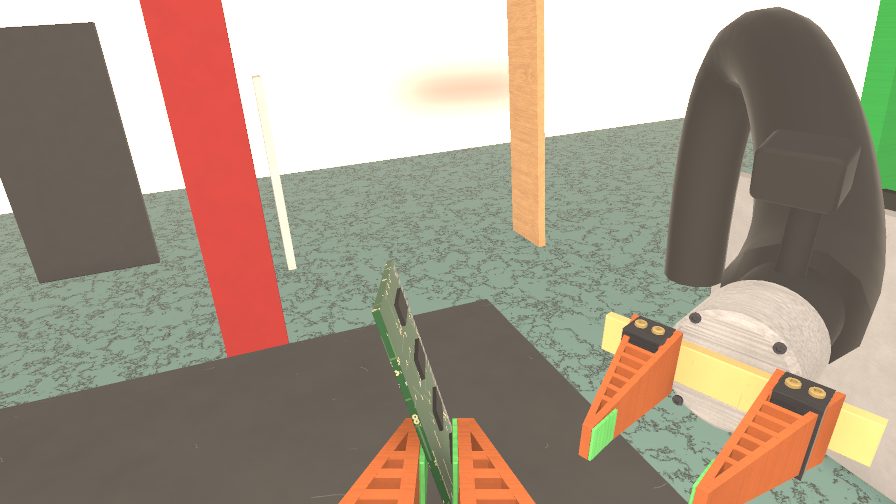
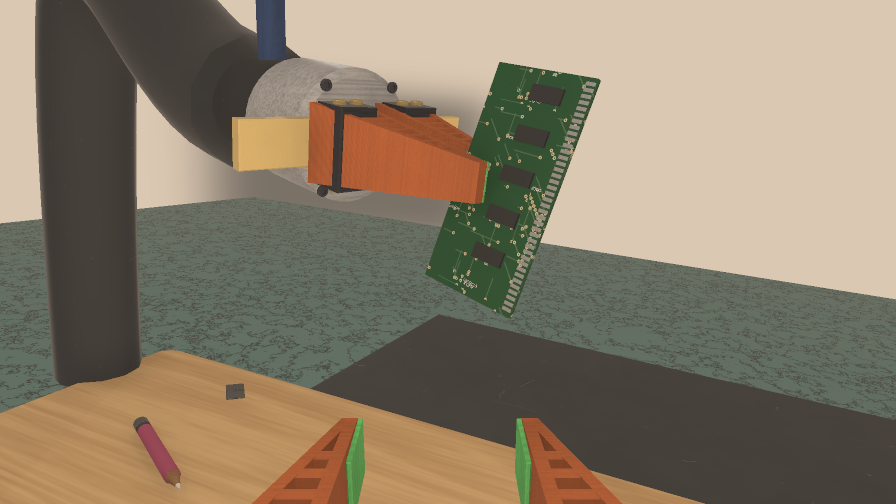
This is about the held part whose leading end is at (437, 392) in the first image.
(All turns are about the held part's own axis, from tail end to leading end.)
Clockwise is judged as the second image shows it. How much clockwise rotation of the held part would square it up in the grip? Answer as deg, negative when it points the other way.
-18
